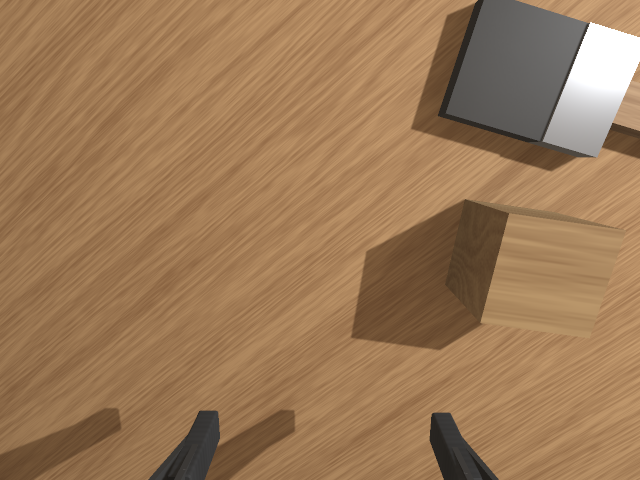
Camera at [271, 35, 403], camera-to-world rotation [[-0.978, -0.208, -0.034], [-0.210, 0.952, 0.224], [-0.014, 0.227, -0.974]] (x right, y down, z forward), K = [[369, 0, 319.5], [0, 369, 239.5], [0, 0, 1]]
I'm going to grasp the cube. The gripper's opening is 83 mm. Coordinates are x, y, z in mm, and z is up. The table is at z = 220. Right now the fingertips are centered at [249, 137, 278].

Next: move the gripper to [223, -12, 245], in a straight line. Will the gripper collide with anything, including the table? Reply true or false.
true
